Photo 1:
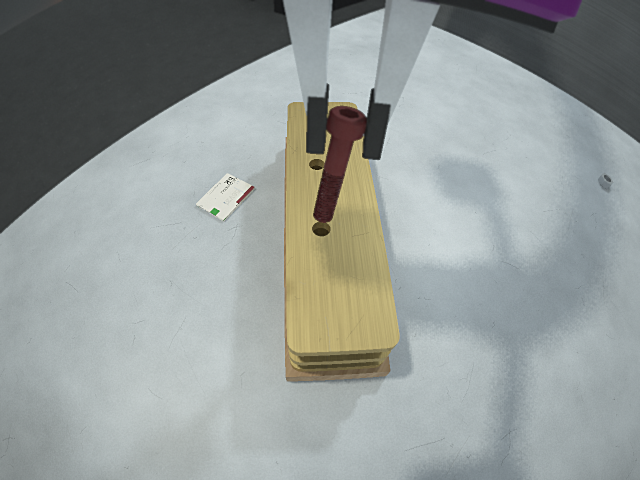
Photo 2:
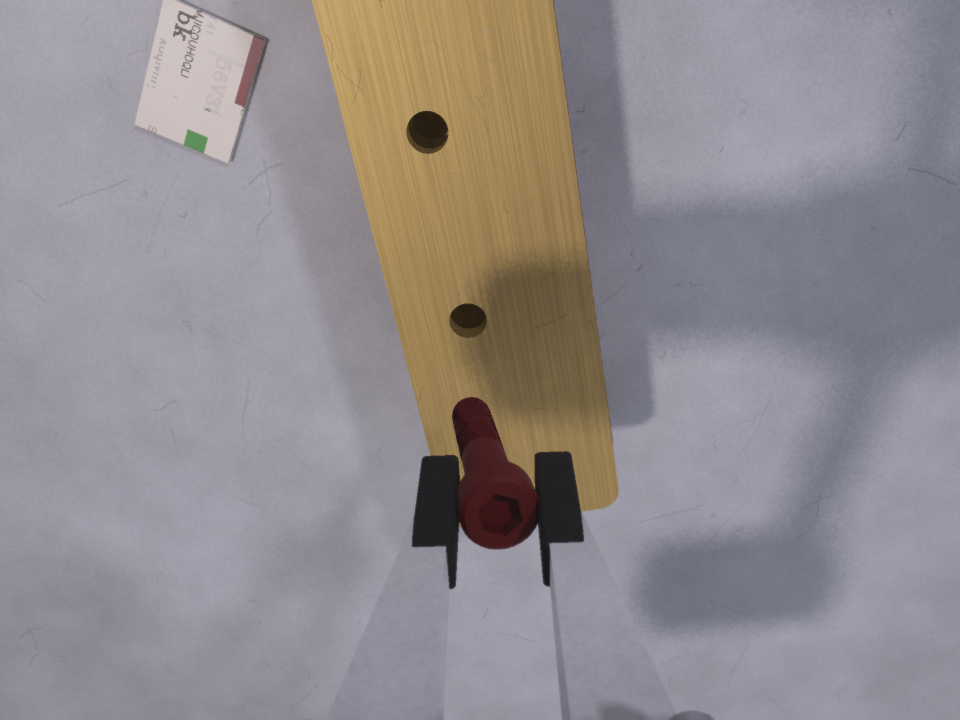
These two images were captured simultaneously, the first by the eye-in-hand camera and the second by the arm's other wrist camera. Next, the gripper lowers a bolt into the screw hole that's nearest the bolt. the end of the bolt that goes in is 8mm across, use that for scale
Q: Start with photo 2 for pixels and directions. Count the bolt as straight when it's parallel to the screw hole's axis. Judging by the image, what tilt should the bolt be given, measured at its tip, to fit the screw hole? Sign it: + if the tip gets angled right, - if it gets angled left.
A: 6°

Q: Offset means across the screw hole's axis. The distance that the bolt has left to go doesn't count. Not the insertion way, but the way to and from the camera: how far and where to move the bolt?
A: 10.5 mm closer to the camera

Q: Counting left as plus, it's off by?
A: -1.6 mm

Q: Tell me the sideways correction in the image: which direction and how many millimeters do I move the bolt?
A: Left, 1.6 mm

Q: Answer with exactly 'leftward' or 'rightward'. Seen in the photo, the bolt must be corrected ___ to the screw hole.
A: leftward

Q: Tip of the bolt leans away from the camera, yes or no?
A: Yes

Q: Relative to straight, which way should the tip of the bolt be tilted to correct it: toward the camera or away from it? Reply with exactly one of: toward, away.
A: toward

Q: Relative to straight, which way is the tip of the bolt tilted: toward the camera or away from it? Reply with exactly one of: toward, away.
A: away
